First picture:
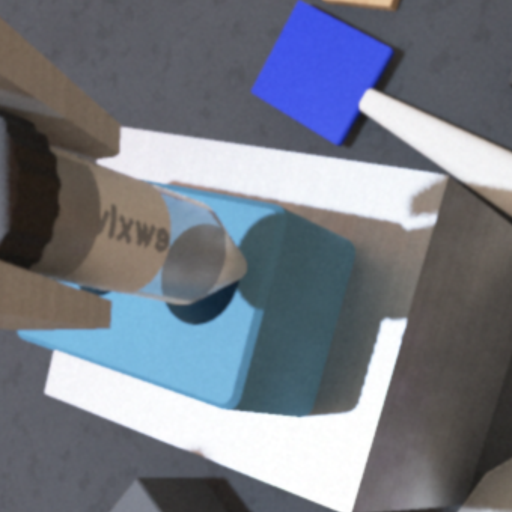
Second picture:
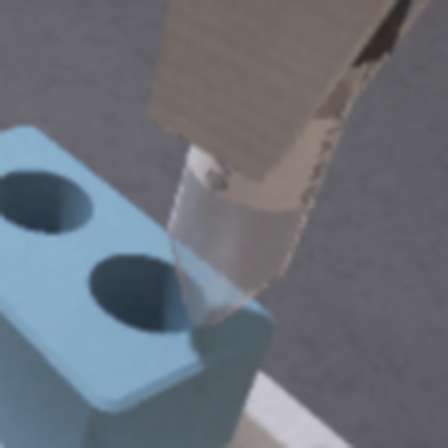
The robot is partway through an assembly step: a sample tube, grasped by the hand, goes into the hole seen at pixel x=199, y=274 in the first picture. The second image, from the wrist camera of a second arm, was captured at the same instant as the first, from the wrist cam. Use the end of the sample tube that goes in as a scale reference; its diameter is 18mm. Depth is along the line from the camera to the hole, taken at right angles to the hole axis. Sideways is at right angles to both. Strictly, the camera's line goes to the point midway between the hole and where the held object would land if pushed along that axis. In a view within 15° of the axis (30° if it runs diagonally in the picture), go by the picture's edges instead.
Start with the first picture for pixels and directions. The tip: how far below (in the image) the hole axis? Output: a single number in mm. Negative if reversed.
-3.6

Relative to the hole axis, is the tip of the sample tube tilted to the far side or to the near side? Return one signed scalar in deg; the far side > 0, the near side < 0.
1

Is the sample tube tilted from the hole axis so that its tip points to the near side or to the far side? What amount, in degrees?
far side, 1 deg

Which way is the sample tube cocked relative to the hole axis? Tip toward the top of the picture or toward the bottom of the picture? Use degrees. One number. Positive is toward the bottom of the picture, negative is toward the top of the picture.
-2

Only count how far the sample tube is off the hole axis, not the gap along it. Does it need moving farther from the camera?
Yes.

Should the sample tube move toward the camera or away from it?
away

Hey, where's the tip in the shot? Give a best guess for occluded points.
x=237, y=267

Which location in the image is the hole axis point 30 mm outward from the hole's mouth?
x=89, y=239

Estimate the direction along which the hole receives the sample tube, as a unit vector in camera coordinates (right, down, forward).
[0.54, 0.00, 0.84]

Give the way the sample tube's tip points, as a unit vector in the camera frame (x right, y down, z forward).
[0.53, -0.04, 0.85]

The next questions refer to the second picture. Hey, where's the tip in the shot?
x=202, y=317

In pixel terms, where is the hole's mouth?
x=147, y=292

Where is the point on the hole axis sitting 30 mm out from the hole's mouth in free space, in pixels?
x=189, y=147

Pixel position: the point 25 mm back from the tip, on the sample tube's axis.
x=242, y=200

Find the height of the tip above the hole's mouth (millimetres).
0.9 mm

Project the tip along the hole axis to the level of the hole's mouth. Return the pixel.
x=201, y=321

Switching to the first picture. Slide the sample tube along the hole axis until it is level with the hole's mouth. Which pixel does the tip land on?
x=240, y=268
